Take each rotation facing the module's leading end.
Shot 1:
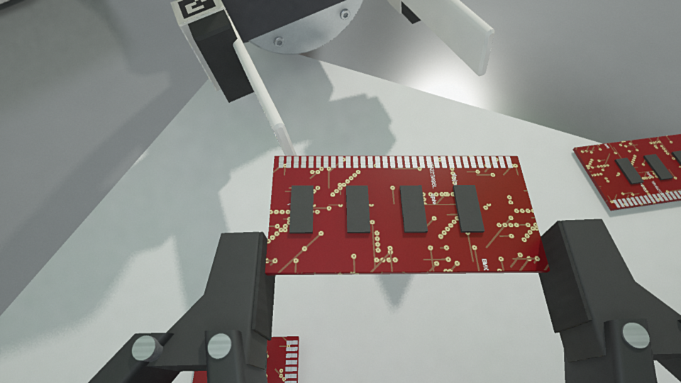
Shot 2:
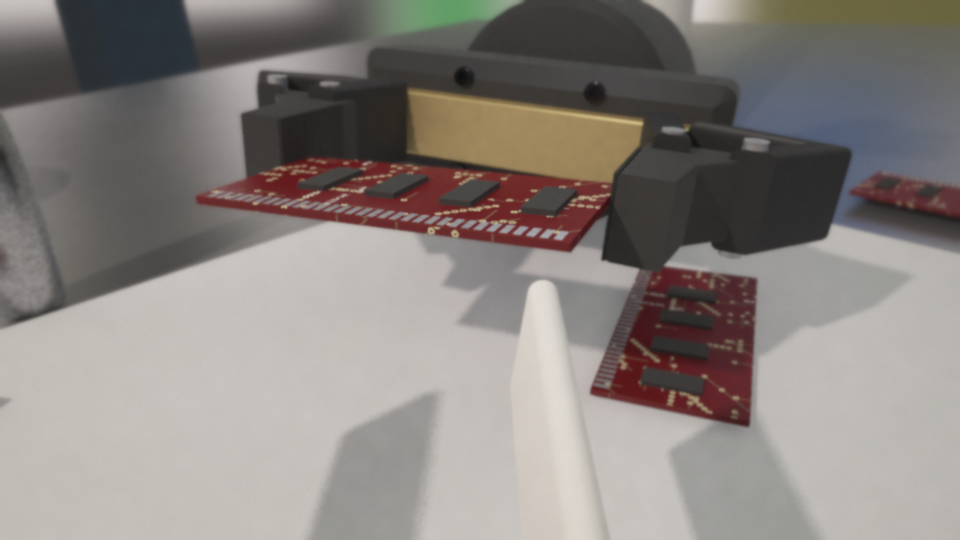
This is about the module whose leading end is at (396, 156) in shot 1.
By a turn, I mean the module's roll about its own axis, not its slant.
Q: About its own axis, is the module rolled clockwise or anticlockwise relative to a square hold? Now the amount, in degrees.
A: anticlockwise, 4.6°

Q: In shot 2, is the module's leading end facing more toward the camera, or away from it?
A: toward

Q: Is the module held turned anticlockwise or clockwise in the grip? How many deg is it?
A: anticlockwise, 4.6°

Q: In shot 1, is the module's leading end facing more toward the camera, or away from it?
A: away
